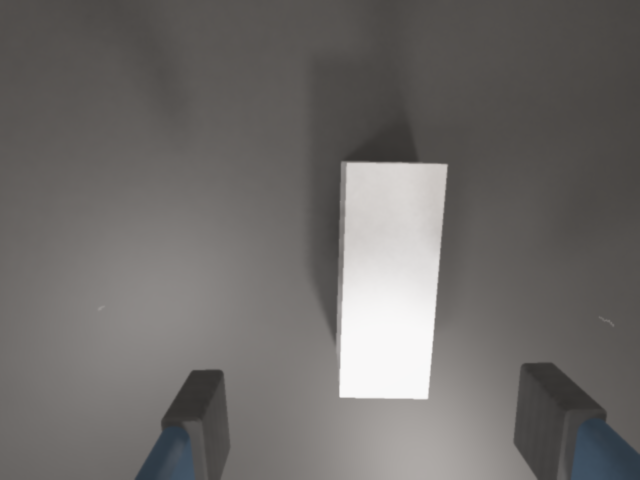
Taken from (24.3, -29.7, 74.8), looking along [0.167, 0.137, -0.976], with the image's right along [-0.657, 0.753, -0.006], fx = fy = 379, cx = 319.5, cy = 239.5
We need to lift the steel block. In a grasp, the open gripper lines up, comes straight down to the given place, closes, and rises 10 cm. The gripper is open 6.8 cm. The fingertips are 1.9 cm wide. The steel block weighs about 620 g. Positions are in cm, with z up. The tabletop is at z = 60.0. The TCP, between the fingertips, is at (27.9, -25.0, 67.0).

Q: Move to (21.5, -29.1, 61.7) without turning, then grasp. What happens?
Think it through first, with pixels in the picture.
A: Open fingertips: (287, 106) and (495, 100)
Their height above the table: 1.7 cm
Way in: clear.
Between the pads: nothing. They close 0.9 cm to the side of it.
Answer: The fingers miss it, and close on air.

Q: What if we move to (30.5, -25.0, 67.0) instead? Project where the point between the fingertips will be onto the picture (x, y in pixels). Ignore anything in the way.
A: (299, 477)

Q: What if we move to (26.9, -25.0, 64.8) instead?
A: (383, 336)

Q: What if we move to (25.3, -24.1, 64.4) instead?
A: (441, 309)

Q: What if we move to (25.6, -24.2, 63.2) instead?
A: (423, 302)

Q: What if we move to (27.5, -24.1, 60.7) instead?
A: (375, 313)
